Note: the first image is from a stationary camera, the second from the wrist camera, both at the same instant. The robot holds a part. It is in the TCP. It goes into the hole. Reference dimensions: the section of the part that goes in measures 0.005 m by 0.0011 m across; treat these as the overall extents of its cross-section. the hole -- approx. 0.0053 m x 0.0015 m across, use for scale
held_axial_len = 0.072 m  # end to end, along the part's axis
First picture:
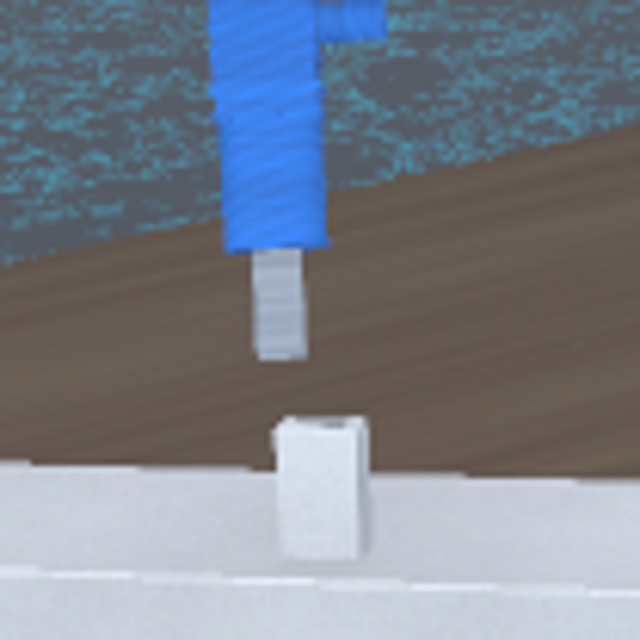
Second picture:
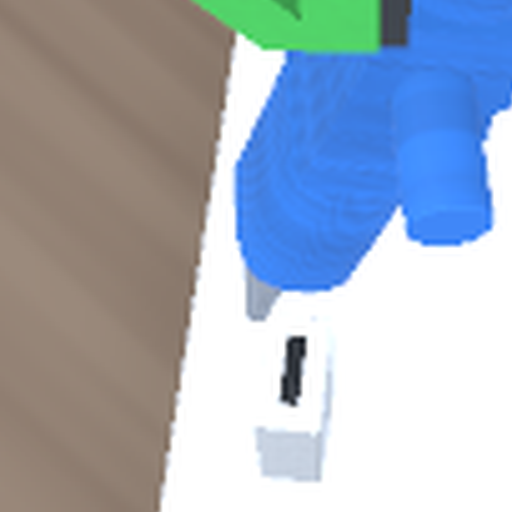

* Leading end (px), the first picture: (282, 359)
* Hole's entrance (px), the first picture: (320, 422)
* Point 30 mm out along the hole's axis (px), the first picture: (306, 135)
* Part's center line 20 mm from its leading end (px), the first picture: (272, 163)
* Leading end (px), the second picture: (252, 289)
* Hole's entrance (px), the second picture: (293, 370)
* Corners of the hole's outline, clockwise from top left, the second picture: (287, 334), (307, 336), (298, 406), (278, 404)
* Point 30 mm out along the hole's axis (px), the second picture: (277, 182)
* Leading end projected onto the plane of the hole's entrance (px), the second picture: (258, 328)
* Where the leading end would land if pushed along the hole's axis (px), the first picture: (285, 429)
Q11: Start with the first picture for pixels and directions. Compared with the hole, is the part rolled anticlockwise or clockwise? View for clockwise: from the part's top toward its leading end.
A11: Anticlockwise
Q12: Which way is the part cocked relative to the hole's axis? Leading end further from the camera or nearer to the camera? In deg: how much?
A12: 17 degrees nearer
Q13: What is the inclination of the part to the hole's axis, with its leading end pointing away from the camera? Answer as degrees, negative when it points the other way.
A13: -17
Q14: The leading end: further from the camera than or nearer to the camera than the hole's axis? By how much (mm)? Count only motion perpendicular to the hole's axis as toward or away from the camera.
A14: 2 mm nearer
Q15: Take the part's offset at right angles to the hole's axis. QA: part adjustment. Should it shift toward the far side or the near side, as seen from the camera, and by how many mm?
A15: Far side, 2 mm
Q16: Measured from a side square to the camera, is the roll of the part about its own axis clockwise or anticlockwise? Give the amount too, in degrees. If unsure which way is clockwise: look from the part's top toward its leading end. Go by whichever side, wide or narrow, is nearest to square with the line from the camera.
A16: Hard to tell from this view: probably between 34 degrees clockwise and 25 degrees anticlockwise. I'd look again from closer, or from another side.
